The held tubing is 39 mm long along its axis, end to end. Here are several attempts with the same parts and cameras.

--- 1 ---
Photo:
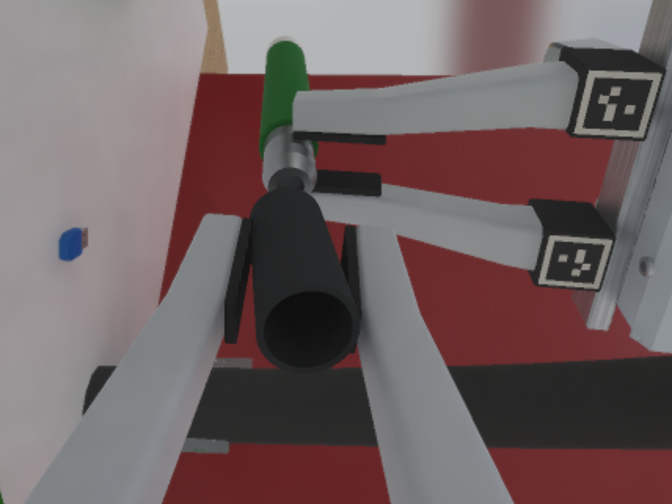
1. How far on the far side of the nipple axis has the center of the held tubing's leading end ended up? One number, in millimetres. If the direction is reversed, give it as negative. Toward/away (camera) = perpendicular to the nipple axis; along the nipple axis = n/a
3

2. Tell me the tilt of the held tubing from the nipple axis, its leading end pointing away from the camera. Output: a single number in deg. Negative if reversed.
6

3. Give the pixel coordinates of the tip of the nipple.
(290, 187)

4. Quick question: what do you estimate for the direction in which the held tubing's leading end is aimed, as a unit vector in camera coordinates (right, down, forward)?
[-0.10, -0.31, 0.94]

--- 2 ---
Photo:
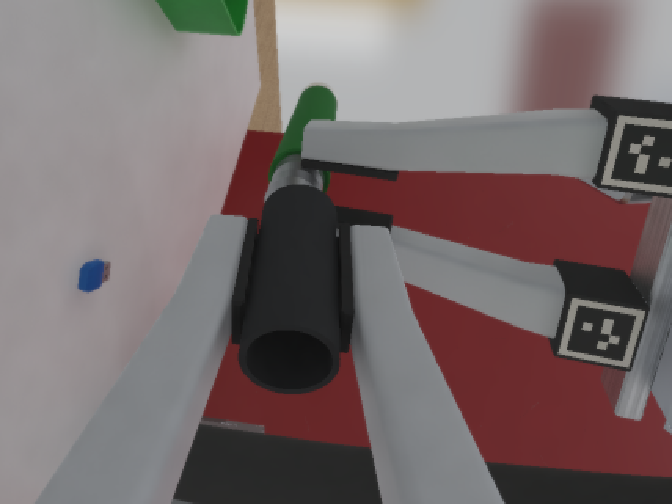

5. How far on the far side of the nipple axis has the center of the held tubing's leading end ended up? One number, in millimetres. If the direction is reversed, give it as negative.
-2

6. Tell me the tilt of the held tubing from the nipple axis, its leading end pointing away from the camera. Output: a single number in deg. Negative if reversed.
-12

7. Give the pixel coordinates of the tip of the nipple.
(290, 212)

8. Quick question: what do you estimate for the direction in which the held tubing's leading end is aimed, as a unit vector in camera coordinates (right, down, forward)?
[0.05, -0.50, 0.86]

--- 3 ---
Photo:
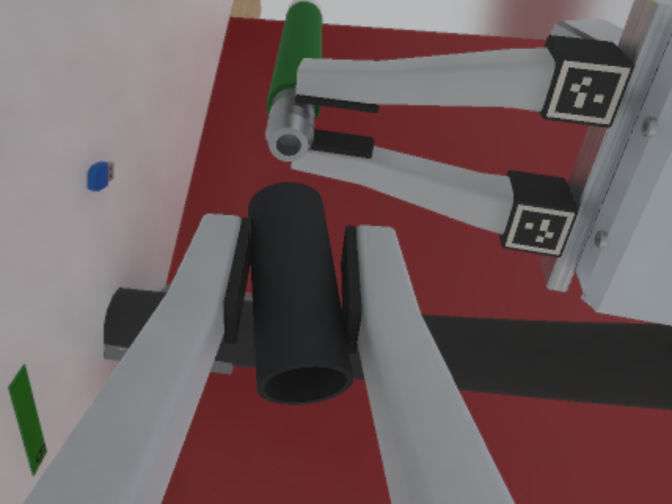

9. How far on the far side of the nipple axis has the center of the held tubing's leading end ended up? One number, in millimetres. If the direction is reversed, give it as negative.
-3

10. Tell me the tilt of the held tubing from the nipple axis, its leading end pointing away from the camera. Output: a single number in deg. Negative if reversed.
-14

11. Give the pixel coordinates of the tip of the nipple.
(288, 145)

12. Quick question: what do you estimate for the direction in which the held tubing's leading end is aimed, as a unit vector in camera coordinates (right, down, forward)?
[-0.10, -0.70, 0.71]

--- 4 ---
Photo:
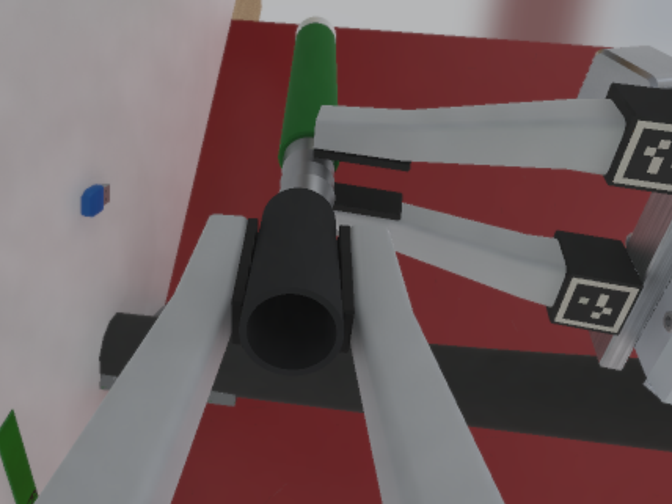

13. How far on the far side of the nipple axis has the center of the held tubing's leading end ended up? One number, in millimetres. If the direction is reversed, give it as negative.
-1

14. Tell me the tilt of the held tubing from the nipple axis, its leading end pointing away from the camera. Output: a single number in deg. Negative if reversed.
12

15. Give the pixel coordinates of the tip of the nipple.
(306, 211)

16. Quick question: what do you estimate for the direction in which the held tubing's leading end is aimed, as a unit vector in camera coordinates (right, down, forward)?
[0.04, -0.32, 0.95]

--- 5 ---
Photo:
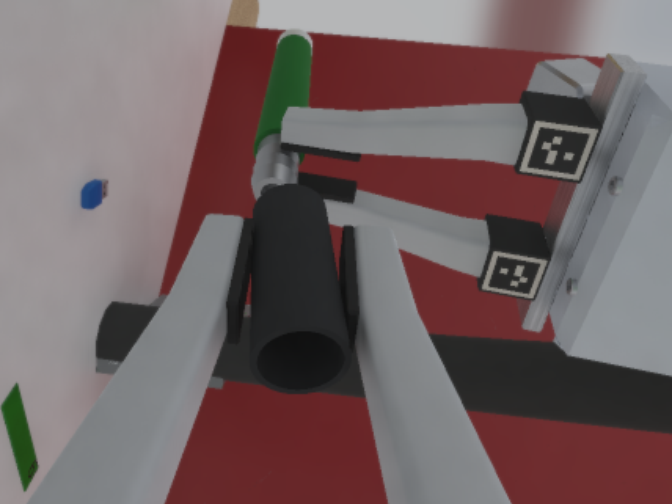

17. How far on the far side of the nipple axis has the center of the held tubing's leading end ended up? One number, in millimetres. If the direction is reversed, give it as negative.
-16

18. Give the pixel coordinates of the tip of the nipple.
(272, 193)

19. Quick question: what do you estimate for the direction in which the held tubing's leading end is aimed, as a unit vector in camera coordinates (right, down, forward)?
[-0.05, -0.51, 0.86]

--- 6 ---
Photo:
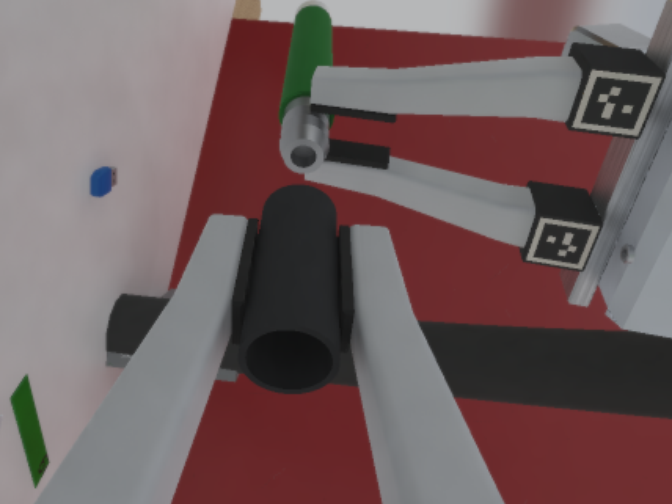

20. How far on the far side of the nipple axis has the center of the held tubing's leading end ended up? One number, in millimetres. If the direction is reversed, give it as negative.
0

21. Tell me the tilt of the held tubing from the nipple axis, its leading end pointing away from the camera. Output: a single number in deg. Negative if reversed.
0

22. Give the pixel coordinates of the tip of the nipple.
(303, 156)

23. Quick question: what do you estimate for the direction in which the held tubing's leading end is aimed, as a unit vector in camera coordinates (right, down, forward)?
[0.05, -0.50, 0.86]

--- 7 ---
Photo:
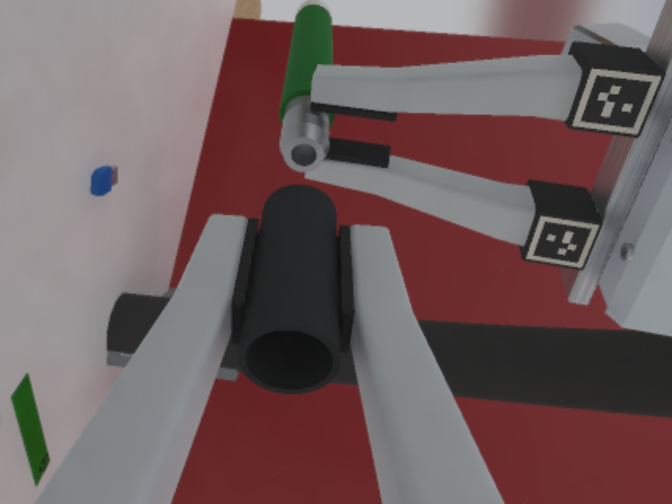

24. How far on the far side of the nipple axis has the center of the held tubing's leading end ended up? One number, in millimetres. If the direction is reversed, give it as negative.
0

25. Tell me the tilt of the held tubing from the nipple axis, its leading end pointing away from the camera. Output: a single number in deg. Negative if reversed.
0

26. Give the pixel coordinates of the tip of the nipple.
(303, 155)

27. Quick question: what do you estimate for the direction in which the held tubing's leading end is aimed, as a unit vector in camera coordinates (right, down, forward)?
[0.05, -0.50, 0.86]

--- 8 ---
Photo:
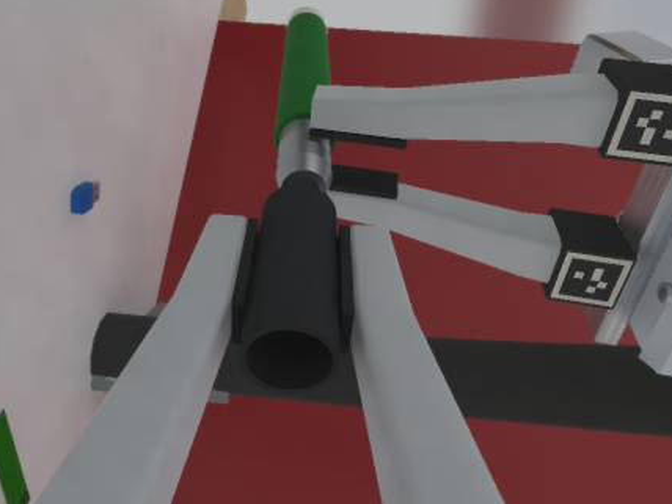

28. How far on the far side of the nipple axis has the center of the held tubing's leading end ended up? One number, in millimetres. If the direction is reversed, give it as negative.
2

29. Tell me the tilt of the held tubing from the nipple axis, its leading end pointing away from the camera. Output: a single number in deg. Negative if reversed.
0

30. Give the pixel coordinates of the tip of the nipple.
(303, 189)

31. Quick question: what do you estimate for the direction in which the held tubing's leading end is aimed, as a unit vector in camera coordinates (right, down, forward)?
[0.05, -0.50, 0.86]
